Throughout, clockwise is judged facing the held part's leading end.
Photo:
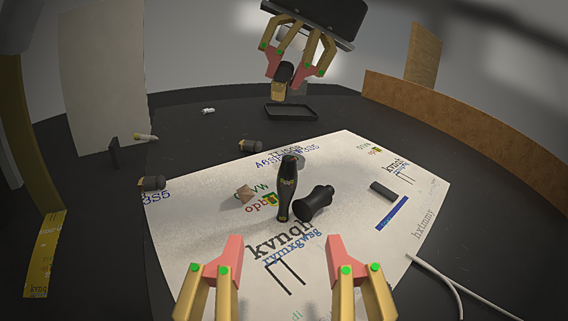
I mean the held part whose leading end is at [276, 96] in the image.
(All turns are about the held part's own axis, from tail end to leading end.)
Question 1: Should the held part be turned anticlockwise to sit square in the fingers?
no

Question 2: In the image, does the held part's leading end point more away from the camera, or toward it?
toward

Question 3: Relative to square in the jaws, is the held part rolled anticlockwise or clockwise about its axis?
anticlockwise
